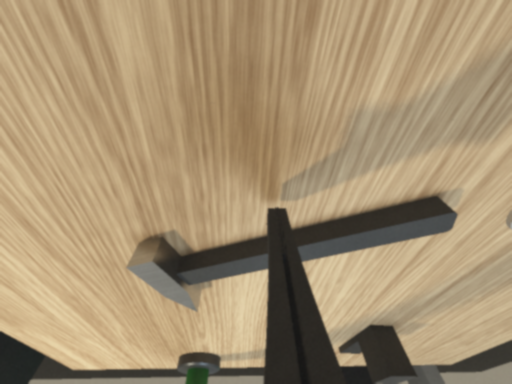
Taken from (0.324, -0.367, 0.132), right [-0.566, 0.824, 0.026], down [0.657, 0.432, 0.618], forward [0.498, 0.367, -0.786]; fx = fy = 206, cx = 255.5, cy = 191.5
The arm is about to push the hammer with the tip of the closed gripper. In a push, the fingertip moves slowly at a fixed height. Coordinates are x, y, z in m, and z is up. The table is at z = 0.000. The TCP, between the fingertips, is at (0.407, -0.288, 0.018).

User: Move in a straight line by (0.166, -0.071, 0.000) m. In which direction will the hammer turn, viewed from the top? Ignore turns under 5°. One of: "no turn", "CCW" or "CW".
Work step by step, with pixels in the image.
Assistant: The push goes from (275, 215) to (125, 283).
In the image, it goes mostly left.
The center of mass is at (186, 270). Projected to the push's height, it's at (185, 275).
The push's line passes above the center of mass.
Pushing left, above the center of mass, turns it counterclockwise.
Answer: CCW
